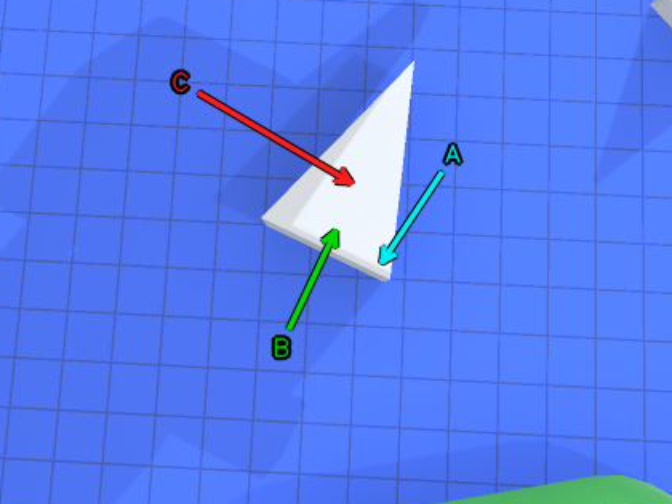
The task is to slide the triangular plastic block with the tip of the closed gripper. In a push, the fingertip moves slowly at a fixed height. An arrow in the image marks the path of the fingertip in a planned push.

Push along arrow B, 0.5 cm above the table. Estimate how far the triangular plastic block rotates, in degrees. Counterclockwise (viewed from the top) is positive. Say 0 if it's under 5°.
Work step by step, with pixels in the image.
The push goes from (289, 328) to (335, 231).
In the image, it goes mostly up.
The center of mass is at (353, 190).
The push's line passes through the center of mass.
Pushing up, through the center of mass, slides it with almost no turn.
Answer: 0
